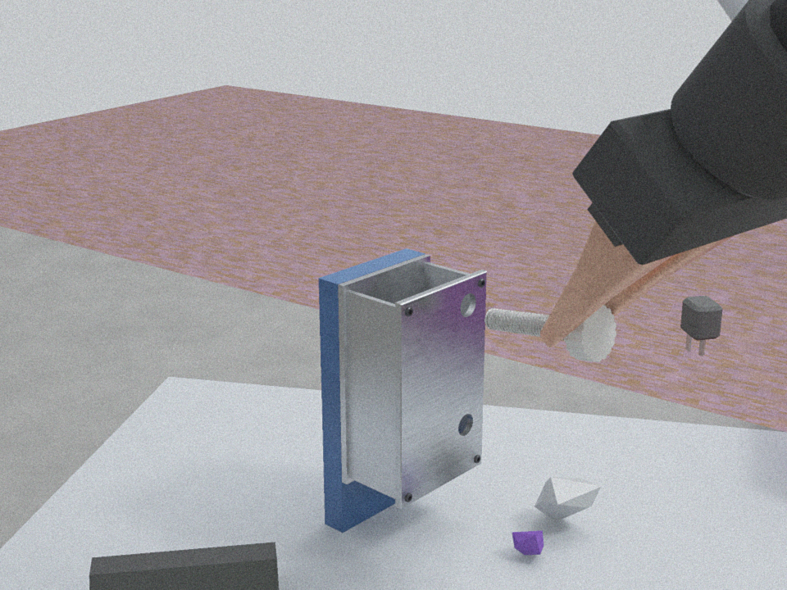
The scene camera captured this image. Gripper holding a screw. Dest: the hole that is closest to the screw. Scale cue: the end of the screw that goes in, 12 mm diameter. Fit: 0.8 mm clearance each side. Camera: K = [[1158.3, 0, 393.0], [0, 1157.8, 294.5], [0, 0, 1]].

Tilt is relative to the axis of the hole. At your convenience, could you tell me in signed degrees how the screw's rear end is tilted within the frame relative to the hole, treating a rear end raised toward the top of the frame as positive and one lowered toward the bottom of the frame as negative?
+7°

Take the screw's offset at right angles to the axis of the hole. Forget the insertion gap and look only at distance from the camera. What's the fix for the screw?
Move it away from the camera.

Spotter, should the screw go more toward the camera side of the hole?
No

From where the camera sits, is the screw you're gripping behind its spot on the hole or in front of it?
In front

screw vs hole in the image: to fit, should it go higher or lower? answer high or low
high

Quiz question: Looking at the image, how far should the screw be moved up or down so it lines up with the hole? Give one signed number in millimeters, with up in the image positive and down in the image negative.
+3 mm

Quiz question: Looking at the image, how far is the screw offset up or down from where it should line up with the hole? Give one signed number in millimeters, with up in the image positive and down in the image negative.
-3 mm

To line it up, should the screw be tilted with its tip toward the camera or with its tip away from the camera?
Tilt it 7° with its tip toward the camera.

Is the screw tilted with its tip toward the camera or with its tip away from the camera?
It's tilted 7° with its tip away from the camera.

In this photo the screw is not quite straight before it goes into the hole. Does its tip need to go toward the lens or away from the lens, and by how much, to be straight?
Toward the lens, 7°
